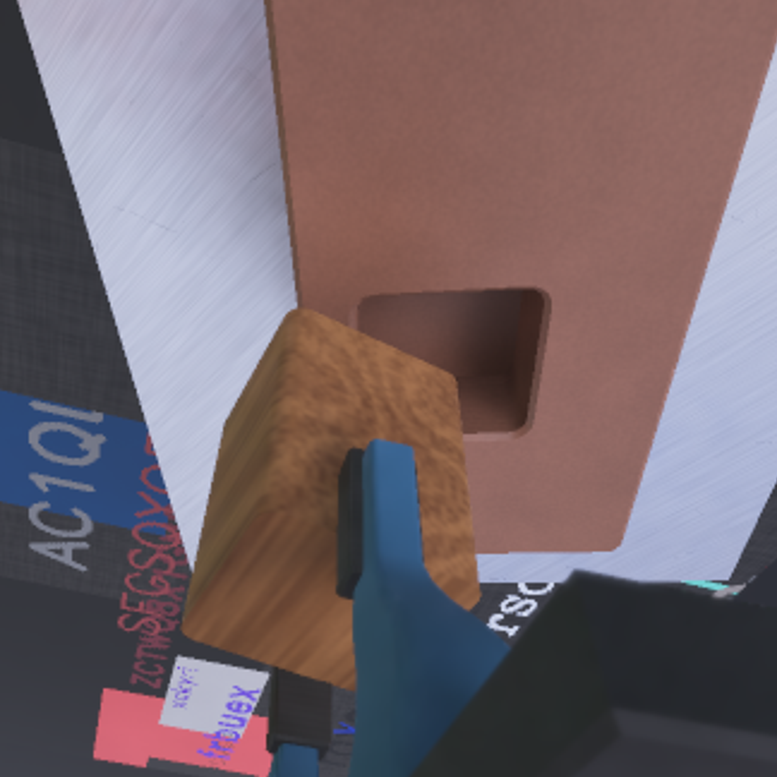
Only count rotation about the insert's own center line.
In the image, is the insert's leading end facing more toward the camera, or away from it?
away

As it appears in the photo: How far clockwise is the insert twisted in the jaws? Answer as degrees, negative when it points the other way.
13

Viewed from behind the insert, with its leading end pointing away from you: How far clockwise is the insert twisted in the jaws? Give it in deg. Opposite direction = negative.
13

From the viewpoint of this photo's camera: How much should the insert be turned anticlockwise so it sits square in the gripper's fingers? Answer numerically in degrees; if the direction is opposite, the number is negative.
13

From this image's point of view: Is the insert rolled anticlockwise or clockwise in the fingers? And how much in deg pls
13° clockwise
